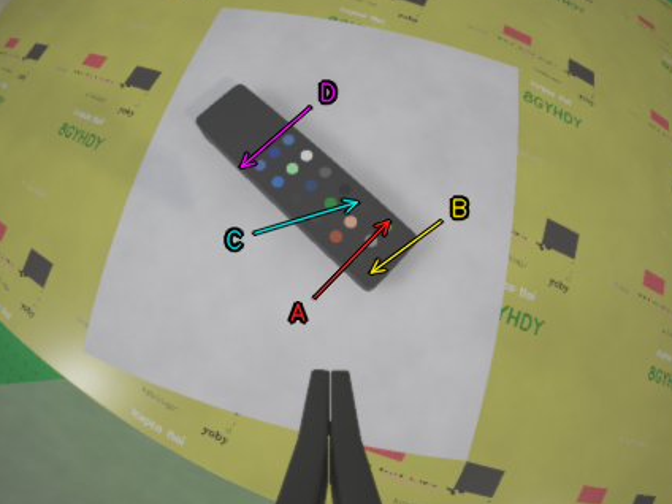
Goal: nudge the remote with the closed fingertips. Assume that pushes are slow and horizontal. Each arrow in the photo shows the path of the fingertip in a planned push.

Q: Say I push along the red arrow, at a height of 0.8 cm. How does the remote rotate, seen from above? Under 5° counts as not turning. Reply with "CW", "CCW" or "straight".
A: CCW
